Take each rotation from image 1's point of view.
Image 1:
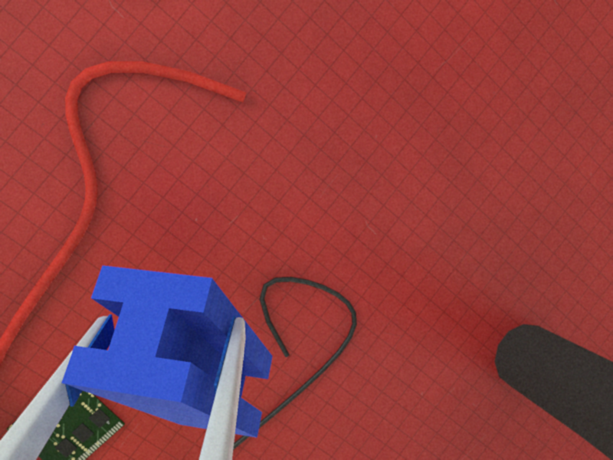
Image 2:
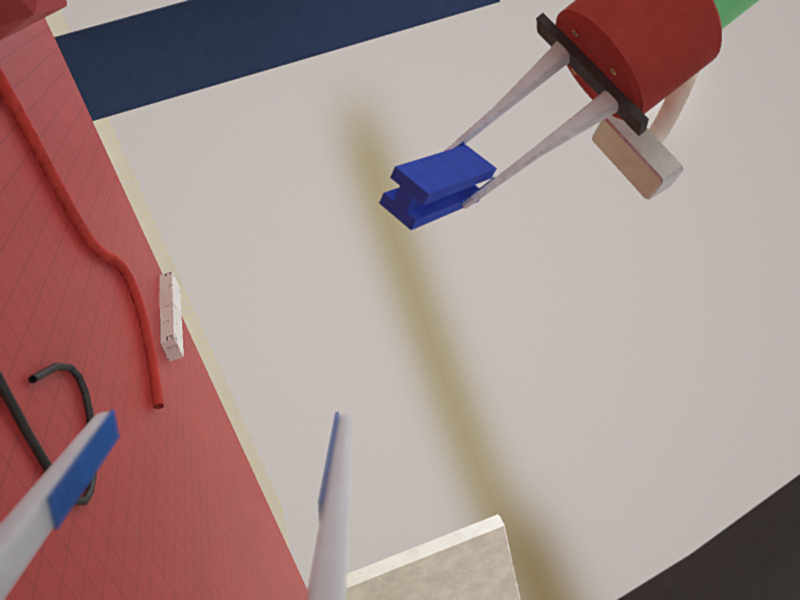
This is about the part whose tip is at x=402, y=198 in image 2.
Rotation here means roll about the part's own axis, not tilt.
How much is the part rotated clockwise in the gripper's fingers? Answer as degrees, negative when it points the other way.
8.5
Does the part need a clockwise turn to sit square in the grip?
No
